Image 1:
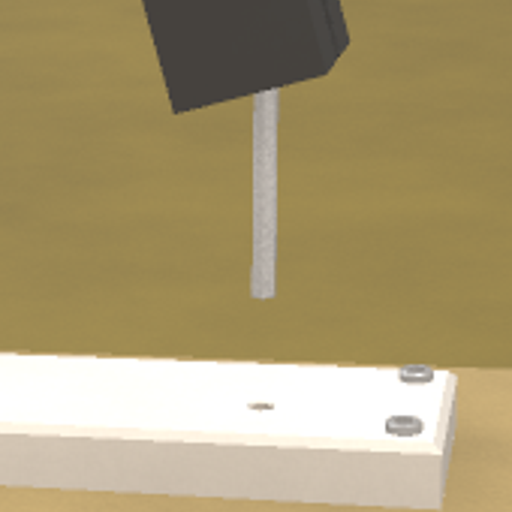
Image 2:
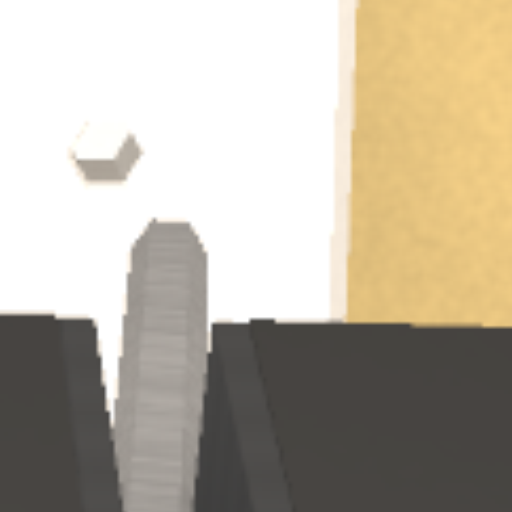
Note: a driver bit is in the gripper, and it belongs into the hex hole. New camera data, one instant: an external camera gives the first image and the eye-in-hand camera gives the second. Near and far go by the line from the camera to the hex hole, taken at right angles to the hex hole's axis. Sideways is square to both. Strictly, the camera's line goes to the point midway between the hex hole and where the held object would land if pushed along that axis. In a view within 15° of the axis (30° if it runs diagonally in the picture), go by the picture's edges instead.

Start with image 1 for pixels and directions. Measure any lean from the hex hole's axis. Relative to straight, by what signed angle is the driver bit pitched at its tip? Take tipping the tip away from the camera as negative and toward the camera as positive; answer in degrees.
+11.0°
